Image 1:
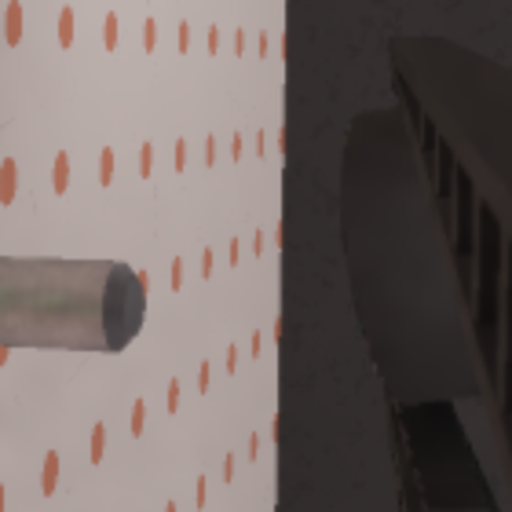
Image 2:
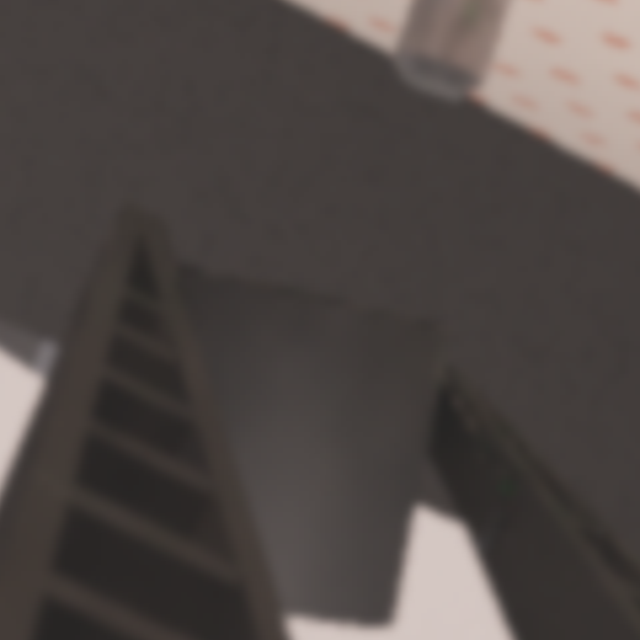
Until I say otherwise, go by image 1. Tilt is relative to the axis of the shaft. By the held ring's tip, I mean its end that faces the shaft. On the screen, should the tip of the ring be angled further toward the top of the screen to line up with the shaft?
Yes

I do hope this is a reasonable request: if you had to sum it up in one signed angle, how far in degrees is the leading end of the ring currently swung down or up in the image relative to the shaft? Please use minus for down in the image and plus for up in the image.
-9°

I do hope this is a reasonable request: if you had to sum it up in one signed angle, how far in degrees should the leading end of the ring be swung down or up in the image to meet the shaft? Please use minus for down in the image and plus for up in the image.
+9°

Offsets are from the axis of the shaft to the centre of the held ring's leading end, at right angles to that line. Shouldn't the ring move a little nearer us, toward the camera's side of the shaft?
Yes

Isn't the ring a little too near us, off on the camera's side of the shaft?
No

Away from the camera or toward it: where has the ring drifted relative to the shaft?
Away from it

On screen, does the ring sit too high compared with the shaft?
Yes

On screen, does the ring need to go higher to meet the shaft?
No
